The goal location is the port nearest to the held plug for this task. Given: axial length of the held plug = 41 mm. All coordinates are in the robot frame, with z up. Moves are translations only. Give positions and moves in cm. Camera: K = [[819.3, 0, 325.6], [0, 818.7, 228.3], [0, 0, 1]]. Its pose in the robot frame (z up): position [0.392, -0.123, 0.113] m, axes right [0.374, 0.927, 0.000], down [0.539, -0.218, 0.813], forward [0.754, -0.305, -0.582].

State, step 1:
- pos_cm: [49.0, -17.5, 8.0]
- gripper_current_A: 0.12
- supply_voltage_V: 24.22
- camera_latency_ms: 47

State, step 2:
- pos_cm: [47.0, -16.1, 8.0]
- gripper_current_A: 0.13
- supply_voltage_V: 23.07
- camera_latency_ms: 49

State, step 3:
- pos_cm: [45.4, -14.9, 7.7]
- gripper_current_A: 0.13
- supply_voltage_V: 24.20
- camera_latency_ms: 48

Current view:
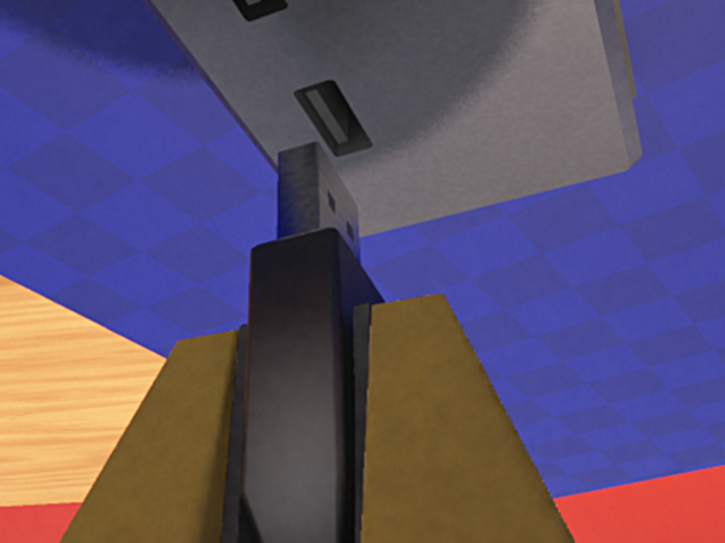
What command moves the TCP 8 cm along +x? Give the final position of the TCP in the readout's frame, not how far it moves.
[53.4, -14.9, 7.7]

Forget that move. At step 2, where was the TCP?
[47.0, -16.1, 8.0]
